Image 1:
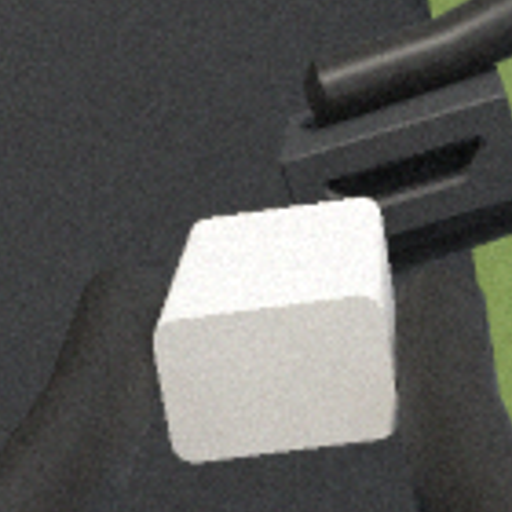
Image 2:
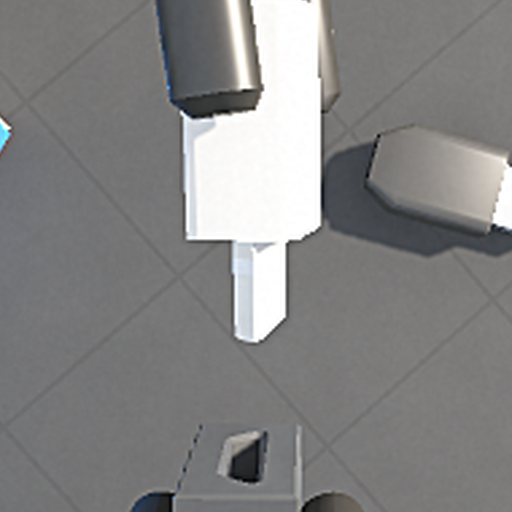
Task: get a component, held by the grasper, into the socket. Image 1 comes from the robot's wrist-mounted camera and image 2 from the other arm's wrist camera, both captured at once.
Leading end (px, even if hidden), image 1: (297, 231)
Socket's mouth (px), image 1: (407, 177)
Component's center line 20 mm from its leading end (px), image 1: (287, 299)
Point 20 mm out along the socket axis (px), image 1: (410, 231)
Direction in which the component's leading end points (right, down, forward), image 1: [0.03, -0.21, 0.98]
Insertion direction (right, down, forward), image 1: [0.04, -0.19, 0.98]
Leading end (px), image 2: (259, 328)
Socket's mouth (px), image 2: (243, 455)
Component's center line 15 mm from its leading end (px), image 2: (256, 204)
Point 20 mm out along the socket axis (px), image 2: (242, 279)
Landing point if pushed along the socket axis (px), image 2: (259, 425)
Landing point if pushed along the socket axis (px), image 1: (304, 198)
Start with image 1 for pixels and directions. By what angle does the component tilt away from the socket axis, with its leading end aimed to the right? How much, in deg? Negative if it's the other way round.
-1
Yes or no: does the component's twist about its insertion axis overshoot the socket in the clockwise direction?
Yes
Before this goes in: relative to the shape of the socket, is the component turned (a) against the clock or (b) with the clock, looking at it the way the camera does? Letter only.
b
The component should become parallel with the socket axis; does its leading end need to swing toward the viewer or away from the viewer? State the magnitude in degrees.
1° away
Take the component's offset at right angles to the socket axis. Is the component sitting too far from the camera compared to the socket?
Yes
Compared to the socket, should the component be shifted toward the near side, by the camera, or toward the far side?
Toward the near side, 3.4 mm.
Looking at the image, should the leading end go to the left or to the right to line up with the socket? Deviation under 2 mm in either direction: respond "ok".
Right
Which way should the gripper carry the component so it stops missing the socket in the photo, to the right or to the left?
It should carry it to the right.
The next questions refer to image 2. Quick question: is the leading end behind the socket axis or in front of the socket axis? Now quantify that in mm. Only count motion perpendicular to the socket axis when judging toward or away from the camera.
12.1 mm behind
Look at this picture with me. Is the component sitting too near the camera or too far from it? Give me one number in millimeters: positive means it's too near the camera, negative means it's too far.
-12.1 mm
